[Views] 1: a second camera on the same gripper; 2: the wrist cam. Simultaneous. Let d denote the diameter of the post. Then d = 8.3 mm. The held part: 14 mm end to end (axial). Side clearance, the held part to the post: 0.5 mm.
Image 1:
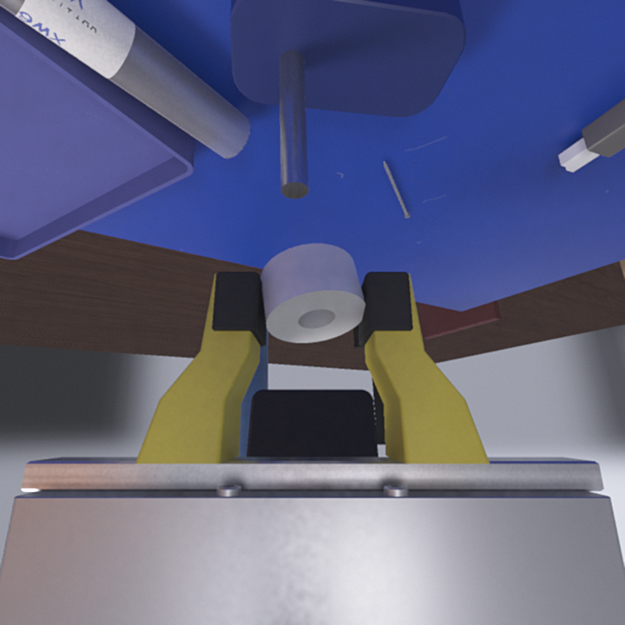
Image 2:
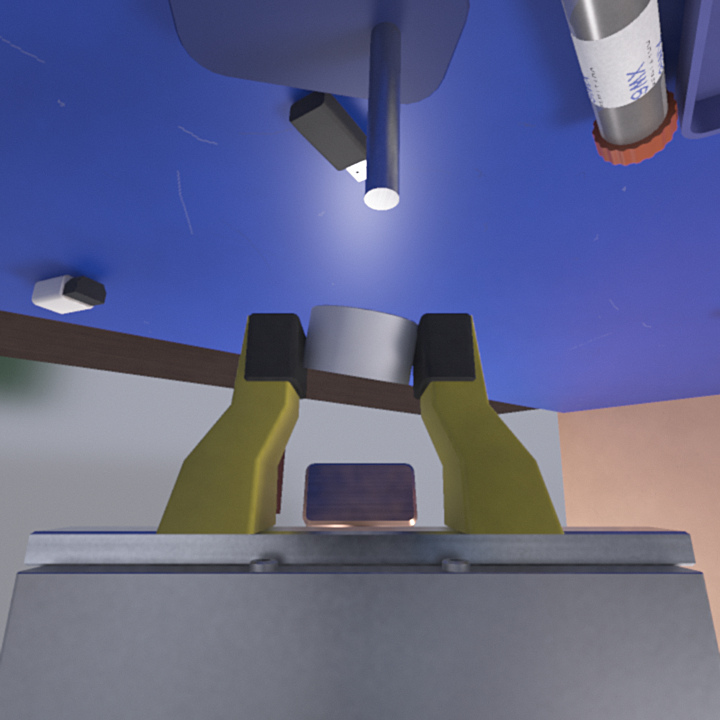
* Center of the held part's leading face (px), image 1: (307, 274)
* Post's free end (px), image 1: (294, 190)
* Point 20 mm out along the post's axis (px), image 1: (296, 252)
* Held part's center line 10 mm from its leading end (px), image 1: (314, 306)
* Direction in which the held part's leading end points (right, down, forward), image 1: [-0.16, -0.85, 0.50]
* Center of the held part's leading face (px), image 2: (365, 316)
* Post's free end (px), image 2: (381, 199)
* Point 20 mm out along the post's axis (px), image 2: (379, 275)
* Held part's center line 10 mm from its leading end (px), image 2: (358, 359)
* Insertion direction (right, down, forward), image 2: [0.03, -0.96, 0.27]
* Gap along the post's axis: 28.5 mm
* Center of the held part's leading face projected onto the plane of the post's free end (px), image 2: (368, 208)
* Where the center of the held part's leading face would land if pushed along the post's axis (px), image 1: (304, 182)

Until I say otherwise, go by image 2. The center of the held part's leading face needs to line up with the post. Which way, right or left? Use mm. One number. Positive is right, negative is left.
+3.1

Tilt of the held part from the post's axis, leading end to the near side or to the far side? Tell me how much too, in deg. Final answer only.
13.0° to the near side

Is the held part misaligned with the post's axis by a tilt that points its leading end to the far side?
No

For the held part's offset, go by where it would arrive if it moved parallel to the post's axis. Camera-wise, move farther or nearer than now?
Nearer

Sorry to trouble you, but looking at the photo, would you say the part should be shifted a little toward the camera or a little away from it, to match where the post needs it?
toward

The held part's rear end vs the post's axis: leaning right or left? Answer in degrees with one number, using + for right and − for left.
-7.7

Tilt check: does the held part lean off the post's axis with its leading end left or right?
Right
